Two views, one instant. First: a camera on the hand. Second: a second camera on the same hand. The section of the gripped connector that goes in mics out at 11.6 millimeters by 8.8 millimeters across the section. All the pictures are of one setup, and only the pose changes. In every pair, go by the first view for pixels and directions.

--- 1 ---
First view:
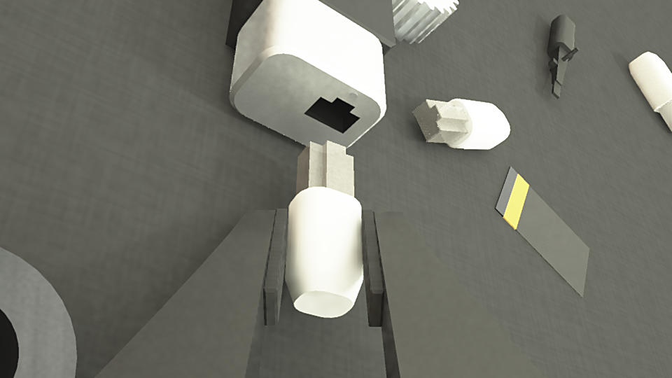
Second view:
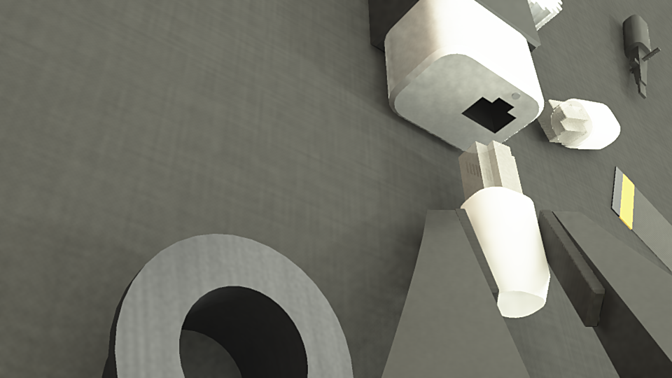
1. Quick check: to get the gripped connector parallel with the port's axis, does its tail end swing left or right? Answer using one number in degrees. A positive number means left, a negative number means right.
0
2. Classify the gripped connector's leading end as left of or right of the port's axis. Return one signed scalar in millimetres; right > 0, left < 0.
-1.5
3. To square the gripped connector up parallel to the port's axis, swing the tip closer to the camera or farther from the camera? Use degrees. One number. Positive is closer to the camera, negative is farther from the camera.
0
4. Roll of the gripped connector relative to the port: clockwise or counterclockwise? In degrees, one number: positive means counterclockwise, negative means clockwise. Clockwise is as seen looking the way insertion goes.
8
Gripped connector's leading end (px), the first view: x=325, y=156
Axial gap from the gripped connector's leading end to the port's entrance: 10.3 mm

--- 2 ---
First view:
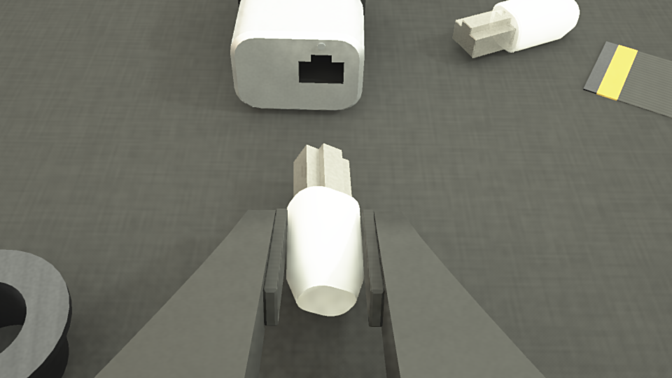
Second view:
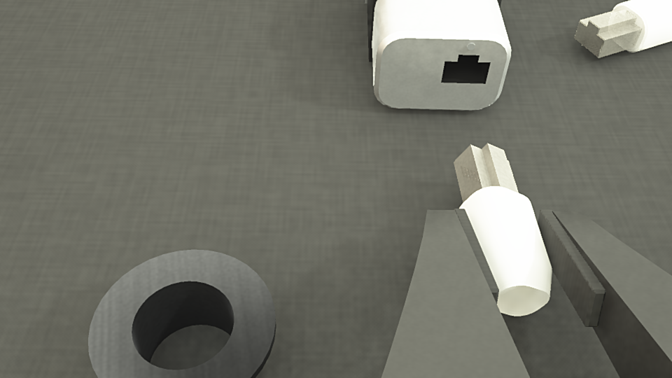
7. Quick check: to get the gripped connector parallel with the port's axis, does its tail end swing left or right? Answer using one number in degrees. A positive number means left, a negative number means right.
3
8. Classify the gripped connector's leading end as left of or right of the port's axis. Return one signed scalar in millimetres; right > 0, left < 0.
1.1
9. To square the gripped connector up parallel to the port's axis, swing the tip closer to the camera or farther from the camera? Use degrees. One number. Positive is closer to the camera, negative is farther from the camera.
0
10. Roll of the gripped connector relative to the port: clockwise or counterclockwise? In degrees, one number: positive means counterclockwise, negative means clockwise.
-29
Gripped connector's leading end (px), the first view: x=321, y=160
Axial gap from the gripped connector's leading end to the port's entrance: 28.9 mm

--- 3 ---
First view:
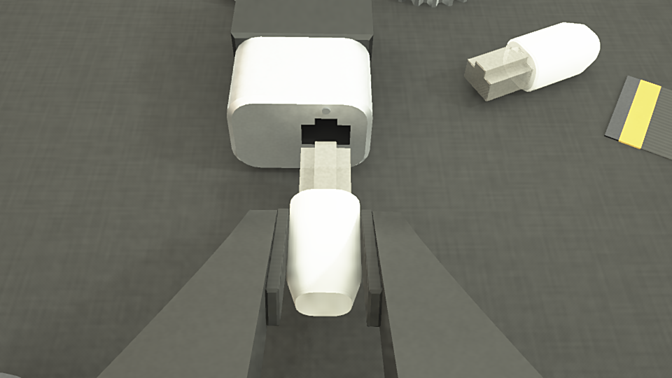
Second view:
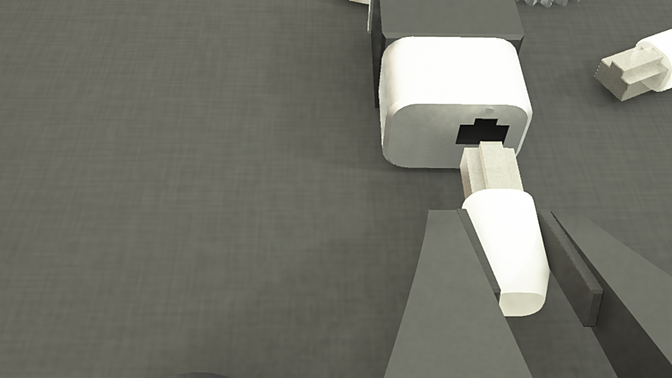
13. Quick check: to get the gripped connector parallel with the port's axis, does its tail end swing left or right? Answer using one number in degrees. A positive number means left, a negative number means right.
0
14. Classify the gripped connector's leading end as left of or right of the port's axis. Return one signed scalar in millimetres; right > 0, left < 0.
0.0
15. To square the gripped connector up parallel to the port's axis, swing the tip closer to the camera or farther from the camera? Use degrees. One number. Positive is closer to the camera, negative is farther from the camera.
0
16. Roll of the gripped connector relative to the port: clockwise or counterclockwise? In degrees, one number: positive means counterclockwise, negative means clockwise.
0
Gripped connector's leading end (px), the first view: x=325, y=156
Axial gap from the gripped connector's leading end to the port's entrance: 7.1 mm

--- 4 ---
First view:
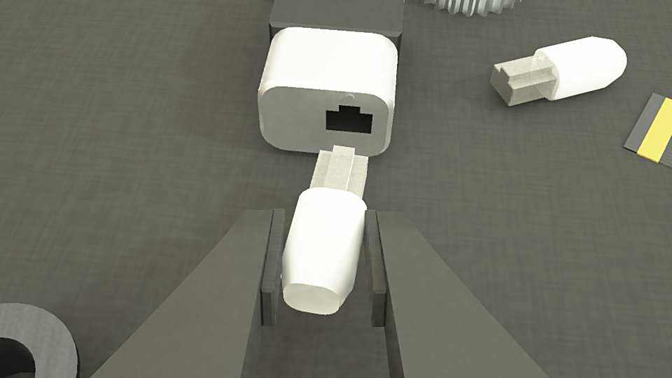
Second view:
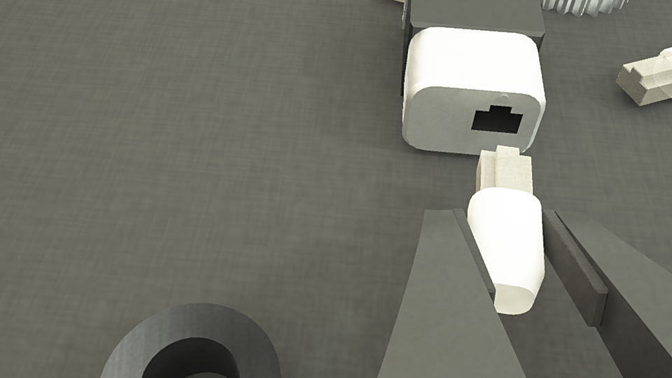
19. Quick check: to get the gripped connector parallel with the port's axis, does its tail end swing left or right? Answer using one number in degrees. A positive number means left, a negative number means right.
-4
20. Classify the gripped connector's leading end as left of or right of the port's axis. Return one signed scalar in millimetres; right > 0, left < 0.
0.0
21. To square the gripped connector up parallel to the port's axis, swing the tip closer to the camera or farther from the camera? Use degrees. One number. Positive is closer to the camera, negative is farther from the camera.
3
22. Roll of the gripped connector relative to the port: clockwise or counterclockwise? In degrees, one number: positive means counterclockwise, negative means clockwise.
0
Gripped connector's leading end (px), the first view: x=343, y=162
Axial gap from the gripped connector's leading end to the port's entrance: 16.4 mm

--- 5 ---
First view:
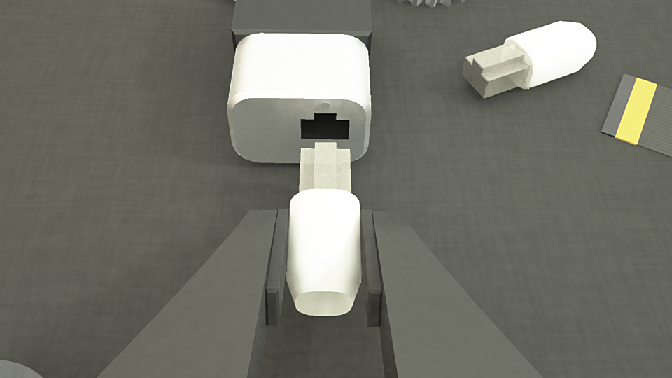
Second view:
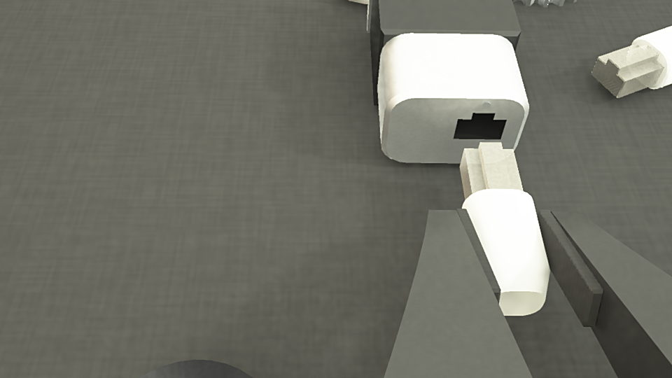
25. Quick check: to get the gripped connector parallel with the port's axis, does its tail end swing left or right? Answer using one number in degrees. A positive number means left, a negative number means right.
0
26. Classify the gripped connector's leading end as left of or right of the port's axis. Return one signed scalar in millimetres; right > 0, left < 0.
0.2
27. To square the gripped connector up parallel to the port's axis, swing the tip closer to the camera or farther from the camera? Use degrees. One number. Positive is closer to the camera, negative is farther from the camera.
0
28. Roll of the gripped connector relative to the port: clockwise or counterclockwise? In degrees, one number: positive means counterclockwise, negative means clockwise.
0
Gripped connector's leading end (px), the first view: x=325, y=157
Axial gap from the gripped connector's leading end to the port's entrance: 9.3 mm
